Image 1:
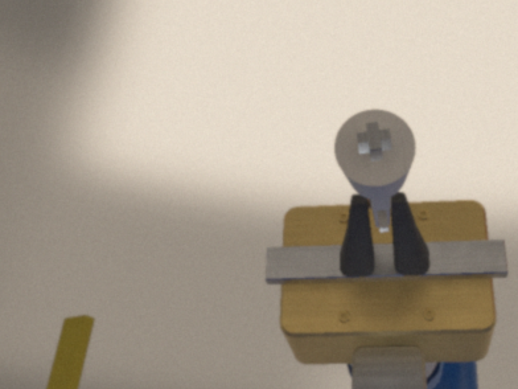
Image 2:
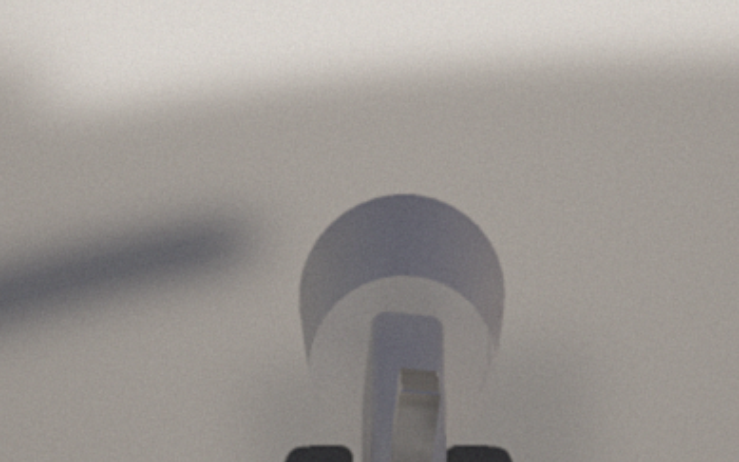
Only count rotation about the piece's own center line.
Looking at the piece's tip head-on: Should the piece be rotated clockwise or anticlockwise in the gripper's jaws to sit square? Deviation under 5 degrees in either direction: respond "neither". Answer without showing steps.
Clockwise
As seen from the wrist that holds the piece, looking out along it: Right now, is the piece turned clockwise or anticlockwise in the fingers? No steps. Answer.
Clockwise
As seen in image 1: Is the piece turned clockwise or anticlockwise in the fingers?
Anticlockwise
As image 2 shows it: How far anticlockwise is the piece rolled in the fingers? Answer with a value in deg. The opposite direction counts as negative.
-6.2
